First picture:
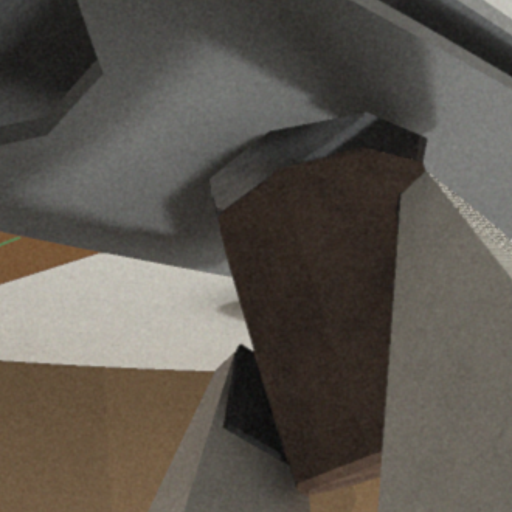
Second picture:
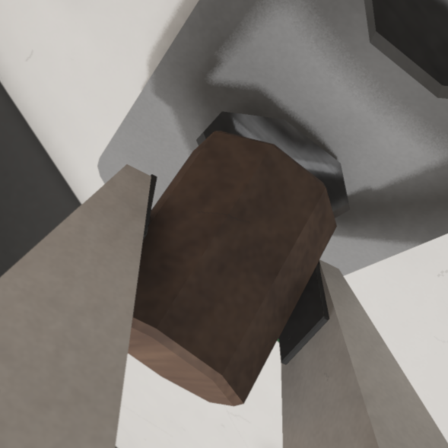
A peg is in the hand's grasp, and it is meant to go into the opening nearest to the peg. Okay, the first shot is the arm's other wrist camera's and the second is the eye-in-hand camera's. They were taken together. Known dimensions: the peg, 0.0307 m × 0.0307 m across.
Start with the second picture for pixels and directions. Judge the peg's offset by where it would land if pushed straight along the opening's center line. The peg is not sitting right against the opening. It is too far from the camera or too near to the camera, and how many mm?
Too near to the camera, by 1.1 mm.

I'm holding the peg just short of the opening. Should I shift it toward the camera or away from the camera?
I should shift it away from the camera.

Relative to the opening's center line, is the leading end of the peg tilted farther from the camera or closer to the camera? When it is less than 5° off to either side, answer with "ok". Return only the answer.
closer

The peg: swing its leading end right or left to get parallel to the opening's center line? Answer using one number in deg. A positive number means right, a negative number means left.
-2

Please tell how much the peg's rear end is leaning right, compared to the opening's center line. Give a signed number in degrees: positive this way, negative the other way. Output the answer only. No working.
-2

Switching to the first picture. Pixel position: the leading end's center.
(318, 200)

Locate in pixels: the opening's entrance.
(319, 182)

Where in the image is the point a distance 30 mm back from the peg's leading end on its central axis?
(383, 390)

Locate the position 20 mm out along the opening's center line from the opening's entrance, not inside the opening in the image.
(350, 301)

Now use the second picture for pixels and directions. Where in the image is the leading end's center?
(265, 183)

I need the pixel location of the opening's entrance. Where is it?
(270, 173)

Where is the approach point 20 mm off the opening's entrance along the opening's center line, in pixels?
(228, 248)

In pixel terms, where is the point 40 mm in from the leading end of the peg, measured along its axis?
(158, 357)

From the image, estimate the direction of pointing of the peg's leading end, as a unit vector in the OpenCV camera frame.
[0.49, -0.74, 0.45]

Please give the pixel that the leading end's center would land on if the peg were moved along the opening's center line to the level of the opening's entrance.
(272, 171)

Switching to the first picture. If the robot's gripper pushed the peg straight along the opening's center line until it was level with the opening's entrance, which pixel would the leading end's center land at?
(313, 181)
